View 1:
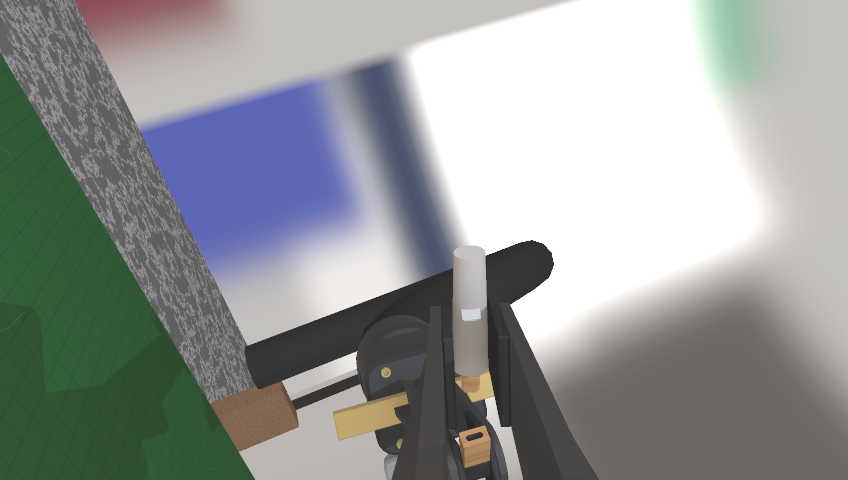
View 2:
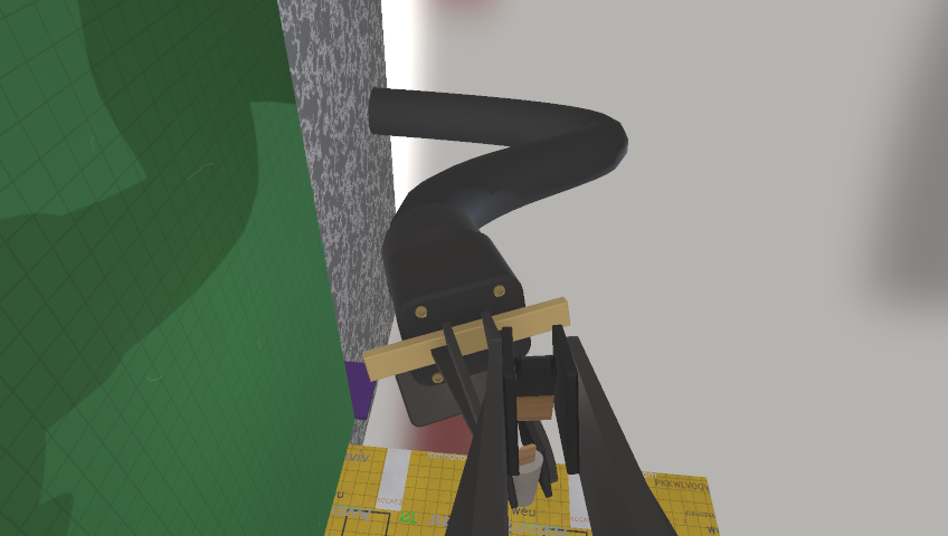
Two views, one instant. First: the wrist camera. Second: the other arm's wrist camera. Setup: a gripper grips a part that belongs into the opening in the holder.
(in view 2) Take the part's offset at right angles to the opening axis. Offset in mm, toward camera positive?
0.8 mm

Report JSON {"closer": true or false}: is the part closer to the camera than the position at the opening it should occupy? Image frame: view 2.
{"closer": true}

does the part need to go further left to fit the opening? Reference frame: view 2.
no
